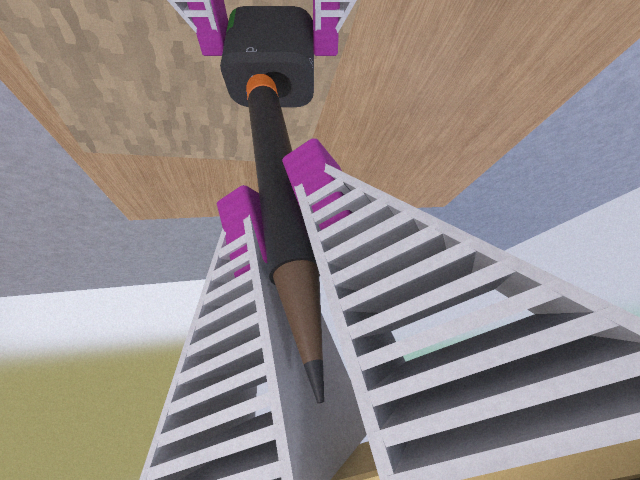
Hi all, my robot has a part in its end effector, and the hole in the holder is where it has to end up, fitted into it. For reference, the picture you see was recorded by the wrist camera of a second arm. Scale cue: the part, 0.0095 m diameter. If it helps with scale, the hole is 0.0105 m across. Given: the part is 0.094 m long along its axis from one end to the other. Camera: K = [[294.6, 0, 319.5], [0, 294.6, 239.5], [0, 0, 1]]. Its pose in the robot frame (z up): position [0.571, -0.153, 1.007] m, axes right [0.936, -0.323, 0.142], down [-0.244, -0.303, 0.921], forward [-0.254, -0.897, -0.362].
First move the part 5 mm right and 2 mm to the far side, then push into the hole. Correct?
No. Swing the part's rear end 8° left and 18° to the far side, pivoting on its leading end. Then make that move, and push it straight in.
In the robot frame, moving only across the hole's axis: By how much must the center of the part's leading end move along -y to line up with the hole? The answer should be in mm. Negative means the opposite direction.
4
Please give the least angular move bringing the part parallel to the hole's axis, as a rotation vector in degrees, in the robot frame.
[11, -17, 2]
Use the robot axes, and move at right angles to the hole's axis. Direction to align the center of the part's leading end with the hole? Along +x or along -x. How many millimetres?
3 mm +x
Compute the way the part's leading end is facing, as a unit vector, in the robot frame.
[-0.16, -0.25, -0.95]
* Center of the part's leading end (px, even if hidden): [261, 88]
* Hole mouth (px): [276, 86]
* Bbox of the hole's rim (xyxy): [260, 72, 291, 99]
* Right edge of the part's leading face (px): [272, 89]
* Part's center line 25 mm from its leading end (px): [268, 128]
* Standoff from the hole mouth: 4 mm
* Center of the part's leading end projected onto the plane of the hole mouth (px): [262, 79]
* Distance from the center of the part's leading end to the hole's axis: 5 mm
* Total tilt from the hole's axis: 20°
